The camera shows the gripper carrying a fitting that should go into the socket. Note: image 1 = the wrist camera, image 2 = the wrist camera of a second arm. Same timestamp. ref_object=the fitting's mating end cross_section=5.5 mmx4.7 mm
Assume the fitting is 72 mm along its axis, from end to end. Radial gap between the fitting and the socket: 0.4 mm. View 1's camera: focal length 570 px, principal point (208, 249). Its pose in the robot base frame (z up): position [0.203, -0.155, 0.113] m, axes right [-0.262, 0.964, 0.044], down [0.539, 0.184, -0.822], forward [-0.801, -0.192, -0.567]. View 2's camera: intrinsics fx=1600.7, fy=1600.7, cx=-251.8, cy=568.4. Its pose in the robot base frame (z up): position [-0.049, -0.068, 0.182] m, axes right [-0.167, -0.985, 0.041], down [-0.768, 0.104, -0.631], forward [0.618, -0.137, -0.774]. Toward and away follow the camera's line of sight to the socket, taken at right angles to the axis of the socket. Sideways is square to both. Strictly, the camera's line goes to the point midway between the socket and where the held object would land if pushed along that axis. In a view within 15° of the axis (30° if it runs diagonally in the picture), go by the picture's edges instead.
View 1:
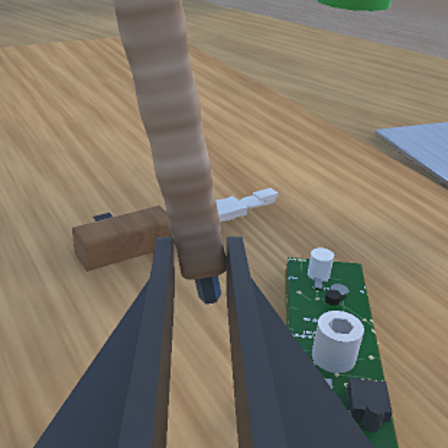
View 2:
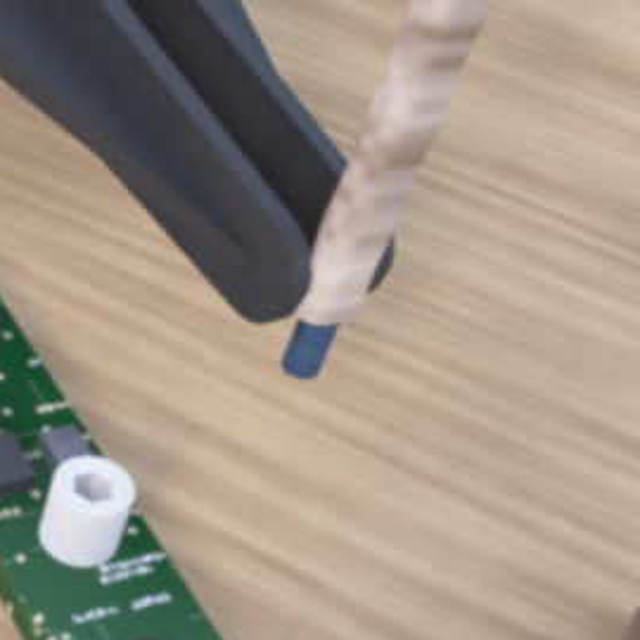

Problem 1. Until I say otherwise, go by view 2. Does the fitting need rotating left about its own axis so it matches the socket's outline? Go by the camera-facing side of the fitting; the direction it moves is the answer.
Yes

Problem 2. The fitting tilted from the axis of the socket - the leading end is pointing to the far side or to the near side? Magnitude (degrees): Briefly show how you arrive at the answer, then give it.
Leading end at (298, 371)
50 mm back along its center line: (442, 23)
If it were straight, that would be at (428, 62)
The difference has a component of 52.9 px to the far side
At about 4.37 px/mm, that's 52.9 / 4.37 = 12.1 mm
Its rear end leans asin(12.1 / 50) = 14° that way, so its leading end points to the near side
Final answer: 14° to the near side

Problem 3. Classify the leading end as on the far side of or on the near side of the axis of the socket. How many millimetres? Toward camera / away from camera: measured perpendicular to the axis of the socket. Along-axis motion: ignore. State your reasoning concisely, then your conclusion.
View 2: leading end at (298, 371), socket at (94, 486)
View 1: leading end at (210, 296), socket at (340, 325)
Let g be the gap along the axis, d the offset away from view 2's camera, and s the offset to the right in view 2
s ≈ 20.8 mm
In view 2 it looks 23.6 mm out along the axis: 0.7 g + 0.71 d - 0.05 s = 23.6
In view 1 it looks -0.9 mm out along the axis: 0.77 g - 0.56 d + 0.32 s = -0.9
Solving: g = 9.0 mm, d = 25.8 mm
Final answer: 25.8 mm to the far side
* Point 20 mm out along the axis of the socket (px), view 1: (356, 260)
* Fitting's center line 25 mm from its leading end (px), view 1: (193, 216)
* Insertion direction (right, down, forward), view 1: [-0.04, 0.82, 0.57]
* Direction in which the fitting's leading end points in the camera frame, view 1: [0.14, 0.72, 0.68]
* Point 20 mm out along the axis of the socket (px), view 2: (125, 383)
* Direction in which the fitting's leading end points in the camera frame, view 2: [-0.15, 0.78, 0.61]
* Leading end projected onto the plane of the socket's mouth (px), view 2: (279, 415)
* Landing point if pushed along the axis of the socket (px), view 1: (208, 324)

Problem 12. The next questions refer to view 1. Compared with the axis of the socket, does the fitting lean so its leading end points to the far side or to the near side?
Far side

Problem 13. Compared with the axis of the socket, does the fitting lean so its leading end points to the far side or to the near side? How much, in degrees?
11° to the far side
